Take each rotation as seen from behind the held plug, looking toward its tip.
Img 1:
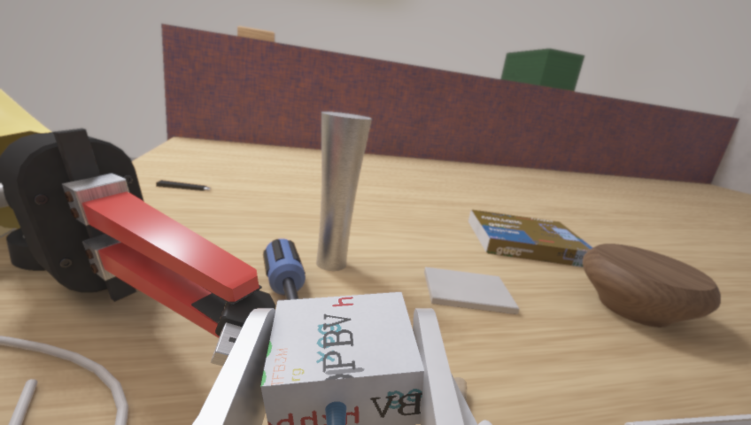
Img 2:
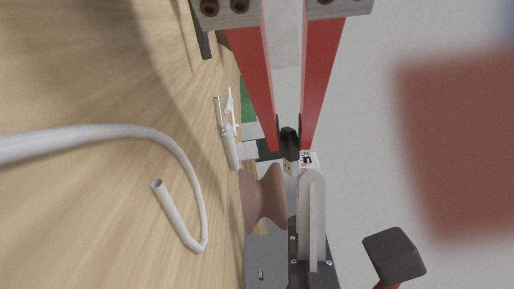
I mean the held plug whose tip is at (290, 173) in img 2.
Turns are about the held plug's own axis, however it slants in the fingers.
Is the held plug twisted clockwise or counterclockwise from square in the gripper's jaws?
Counterclockwise

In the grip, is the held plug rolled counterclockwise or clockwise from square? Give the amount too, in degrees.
Counterclockwise, 28°

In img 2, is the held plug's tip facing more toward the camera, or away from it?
Away
